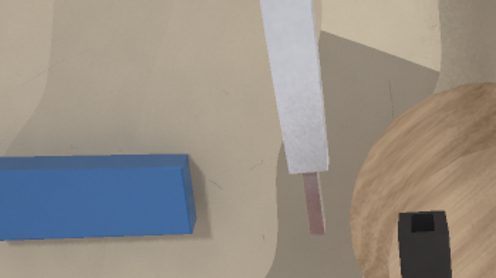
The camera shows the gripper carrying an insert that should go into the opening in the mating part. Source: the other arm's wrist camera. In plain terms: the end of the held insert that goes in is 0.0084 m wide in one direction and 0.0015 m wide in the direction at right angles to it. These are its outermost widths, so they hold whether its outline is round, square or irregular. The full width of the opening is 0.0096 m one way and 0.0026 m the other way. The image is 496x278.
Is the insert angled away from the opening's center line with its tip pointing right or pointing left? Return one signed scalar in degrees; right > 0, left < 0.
1.1

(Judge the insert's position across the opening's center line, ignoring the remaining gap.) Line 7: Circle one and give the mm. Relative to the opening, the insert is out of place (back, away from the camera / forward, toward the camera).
Forward, toward the camera, 2.3 mm

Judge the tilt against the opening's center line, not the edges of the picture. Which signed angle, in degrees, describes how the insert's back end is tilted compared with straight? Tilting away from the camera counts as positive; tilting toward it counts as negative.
+3.9°

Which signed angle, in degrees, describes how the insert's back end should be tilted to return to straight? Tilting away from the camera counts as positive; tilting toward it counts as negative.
-3.9°

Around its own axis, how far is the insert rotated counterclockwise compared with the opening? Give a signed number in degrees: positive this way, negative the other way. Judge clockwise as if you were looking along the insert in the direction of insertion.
4.2

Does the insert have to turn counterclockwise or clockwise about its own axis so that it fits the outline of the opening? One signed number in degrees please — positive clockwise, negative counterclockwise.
4.2

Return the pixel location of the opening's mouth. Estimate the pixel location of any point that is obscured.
(422, 222)

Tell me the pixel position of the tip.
(318, 230)

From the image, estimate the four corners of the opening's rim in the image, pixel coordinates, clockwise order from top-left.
(411, 214), (432, 213), (435, 231), (411, 232)

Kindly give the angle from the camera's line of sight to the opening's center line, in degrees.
77.5

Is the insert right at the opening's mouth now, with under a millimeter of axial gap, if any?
Yes

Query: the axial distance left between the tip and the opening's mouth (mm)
0.4

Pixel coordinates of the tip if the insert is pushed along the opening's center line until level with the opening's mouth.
(319, 234)

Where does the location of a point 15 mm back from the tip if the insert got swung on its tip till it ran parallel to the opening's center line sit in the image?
(302, 92)

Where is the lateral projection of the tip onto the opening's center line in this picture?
(422, 218)
